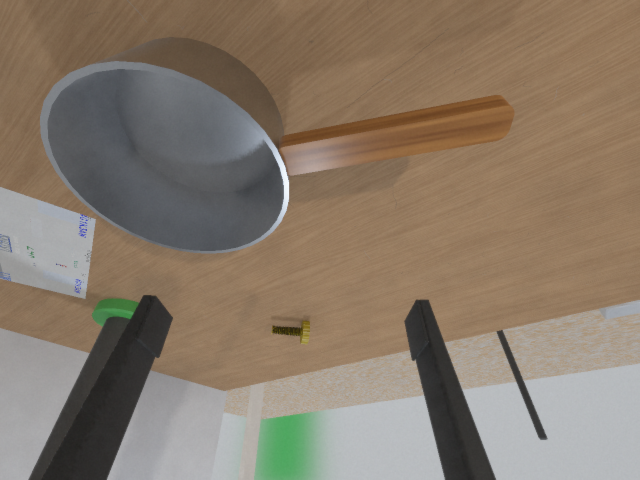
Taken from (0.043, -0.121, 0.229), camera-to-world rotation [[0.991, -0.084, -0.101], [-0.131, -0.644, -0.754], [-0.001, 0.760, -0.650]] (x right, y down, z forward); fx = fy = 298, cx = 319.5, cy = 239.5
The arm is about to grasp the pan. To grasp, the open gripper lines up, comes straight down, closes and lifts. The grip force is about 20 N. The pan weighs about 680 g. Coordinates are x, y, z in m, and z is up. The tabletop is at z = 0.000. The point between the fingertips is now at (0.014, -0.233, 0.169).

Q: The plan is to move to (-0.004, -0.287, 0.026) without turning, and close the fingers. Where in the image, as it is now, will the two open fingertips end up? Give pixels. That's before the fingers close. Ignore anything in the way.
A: (233, 188) and (350, 191)

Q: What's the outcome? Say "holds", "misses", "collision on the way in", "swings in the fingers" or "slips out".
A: swings in the fingers
